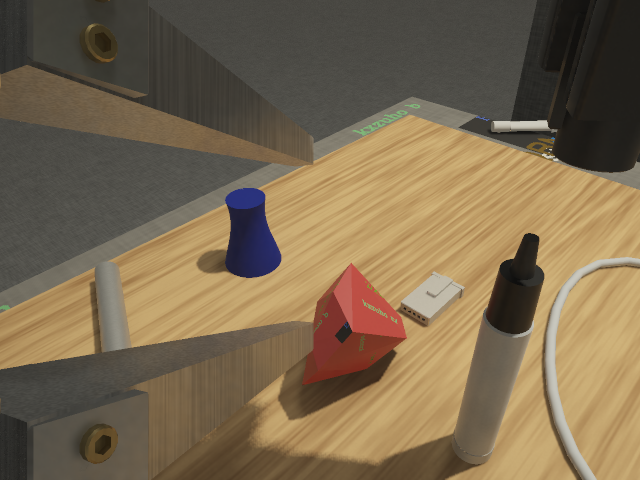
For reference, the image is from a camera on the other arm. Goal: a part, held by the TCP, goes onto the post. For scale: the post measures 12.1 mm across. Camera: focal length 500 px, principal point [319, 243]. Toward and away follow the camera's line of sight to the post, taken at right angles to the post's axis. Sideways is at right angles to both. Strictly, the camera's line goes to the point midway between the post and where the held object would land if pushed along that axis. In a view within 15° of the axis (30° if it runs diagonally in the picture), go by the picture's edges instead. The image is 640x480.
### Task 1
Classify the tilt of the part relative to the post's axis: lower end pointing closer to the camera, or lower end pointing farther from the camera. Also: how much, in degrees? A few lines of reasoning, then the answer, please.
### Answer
Lower end at [591, 158]
10 mm back along its center line: [607, 110]
If it were straight, that would be at [607, 112]
The difference has a component of 2.1 px farther from the camera
At about 1.84 px/mm, that's 2.1 / 1.84 = 1.1 mm
Its tail end leans asin(1.1 / 10) = 6° that way, so its lower end points closer to the camera
=> Closer, 6°

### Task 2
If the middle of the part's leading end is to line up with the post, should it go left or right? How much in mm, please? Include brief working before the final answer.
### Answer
Lower end at [591, 158], post at [531, 237]
Gap along the axis ≈ 22.4 mm
Pushed straight on, it lands at [562, 243]
Its miss has a component of 31.6 px right
Scale that way ≈ 4.58 px/mm
Offset = 31.6 / 4.58 = 6.9 mm
=> Left, 6.9 mm
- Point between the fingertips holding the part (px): [613, 87]
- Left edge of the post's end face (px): [523, 235]
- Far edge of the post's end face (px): [533, 233]
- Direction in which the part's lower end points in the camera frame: [-0.03, 0.85, 0.52]
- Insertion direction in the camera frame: [0.02, 0.80, 0.60]
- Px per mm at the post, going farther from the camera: 2.3
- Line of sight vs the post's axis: 56°
